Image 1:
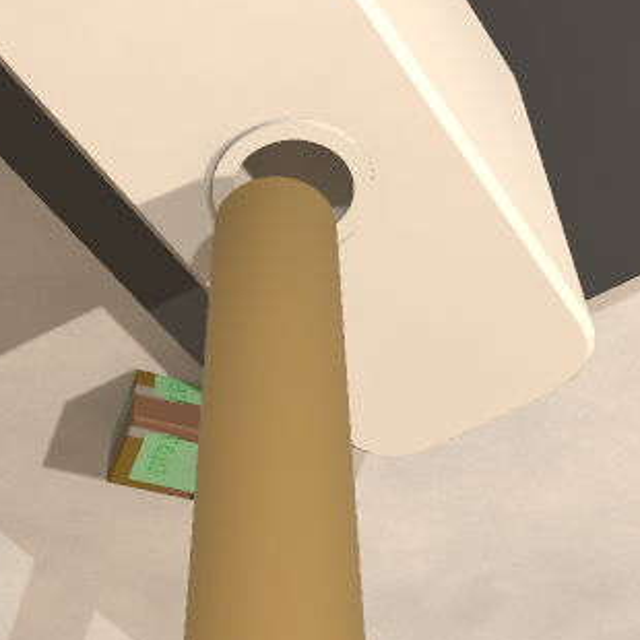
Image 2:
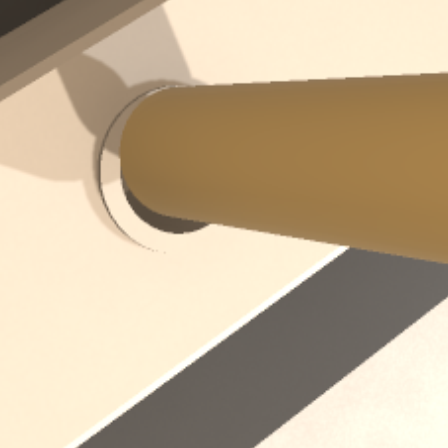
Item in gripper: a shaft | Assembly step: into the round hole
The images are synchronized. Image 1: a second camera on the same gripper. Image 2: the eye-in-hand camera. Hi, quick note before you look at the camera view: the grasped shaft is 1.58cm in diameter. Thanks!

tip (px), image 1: (275, 228)
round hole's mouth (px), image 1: (293, 190)
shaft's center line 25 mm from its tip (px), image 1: (275, 350)
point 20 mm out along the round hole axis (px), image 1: (297, 288)
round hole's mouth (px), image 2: (181, 169)
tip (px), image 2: (179, 151)
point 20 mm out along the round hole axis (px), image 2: (243, 178)
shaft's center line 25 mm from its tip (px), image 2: (278, 157)
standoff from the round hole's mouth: 5 mm
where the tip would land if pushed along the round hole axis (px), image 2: (165, 150)
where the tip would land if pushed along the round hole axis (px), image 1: (274, 204)
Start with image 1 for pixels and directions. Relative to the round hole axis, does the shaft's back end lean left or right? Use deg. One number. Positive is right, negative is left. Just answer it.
-1
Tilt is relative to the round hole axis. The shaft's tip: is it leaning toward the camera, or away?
away
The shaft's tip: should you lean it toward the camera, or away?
toward
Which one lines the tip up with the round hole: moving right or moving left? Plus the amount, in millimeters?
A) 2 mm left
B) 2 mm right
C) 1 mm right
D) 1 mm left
B
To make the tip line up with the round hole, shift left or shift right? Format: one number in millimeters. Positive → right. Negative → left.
2
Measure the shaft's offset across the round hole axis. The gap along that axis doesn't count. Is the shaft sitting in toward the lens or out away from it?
out
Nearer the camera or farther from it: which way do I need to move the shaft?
Nearer the camera.
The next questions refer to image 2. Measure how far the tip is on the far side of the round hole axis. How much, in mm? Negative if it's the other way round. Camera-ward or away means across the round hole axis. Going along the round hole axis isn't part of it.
-2
